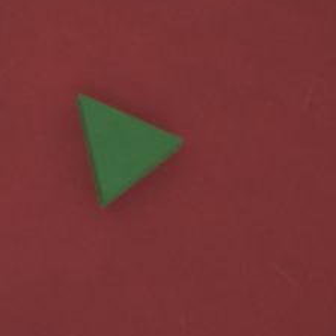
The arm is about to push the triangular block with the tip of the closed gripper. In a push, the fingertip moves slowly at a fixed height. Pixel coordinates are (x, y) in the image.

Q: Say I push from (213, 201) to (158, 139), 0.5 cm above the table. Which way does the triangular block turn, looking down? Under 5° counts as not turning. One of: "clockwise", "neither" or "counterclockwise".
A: counterclockwise
